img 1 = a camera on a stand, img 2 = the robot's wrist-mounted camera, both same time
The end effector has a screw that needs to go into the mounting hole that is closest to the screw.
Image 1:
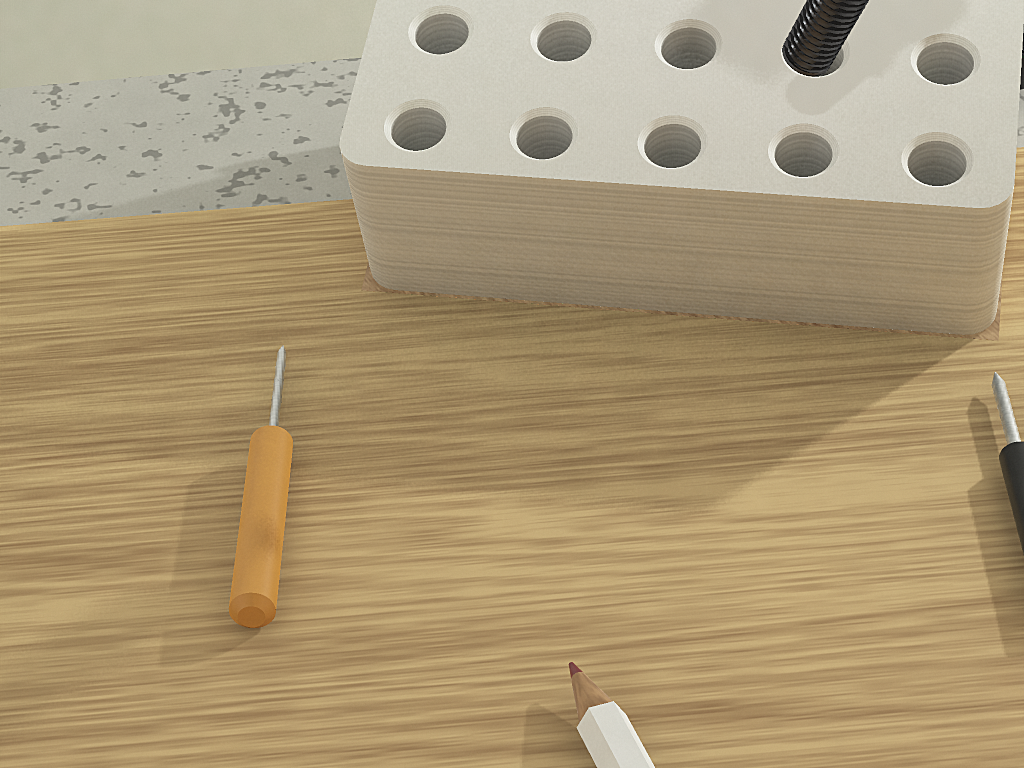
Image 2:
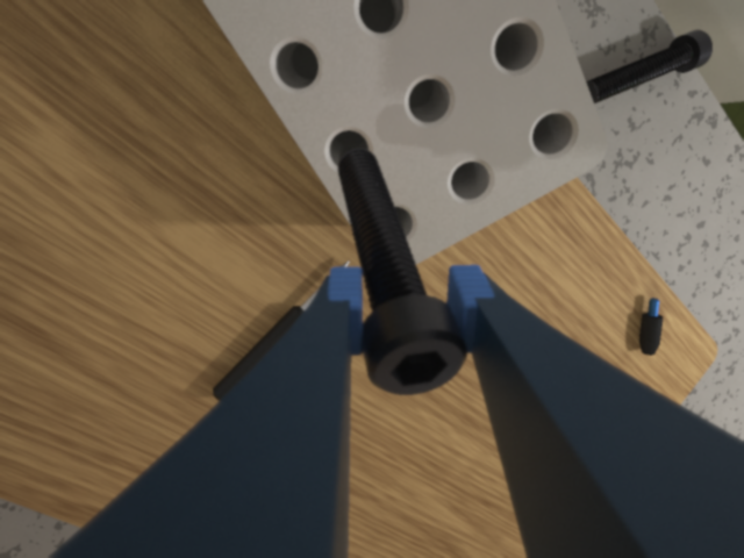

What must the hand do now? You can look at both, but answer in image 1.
Swing the screw's rear end 19° left and 3° to the far side, pivoting on its tip. Shift the screw 4 mm to the near side. Then guide it straight in.
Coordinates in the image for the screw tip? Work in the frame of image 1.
(806, 56)
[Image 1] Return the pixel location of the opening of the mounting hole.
(803, 150)
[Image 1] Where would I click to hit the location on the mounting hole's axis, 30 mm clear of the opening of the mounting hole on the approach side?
(804, 63)
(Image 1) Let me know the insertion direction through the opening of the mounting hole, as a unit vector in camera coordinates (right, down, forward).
[0.10, 0.55, 0.83]
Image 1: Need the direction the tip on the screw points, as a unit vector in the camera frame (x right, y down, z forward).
[-0.23, 0.48, 0.85]
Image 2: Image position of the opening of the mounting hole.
(349, 151)
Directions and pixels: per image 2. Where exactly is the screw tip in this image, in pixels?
(357, 166)
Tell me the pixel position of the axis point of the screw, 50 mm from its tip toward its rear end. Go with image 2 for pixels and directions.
(394, 288)
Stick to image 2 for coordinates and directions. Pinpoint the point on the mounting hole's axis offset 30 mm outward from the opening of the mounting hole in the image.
(346, 174)
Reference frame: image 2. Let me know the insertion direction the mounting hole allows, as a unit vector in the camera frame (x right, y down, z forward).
[-0.02, -0.45, 0.89]
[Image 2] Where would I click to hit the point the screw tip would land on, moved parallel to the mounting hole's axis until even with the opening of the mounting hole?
(358, 146)
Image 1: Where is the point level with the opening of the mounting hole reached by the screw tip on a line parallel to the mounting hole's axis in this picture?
(804, 138)
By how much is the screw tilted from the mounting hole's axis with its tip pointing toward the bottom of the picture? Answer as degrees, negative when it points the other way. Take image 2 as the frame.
-17
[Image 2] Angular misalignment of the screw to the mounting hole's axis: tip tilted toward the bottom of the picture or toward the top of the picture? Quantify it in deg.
up, 17°
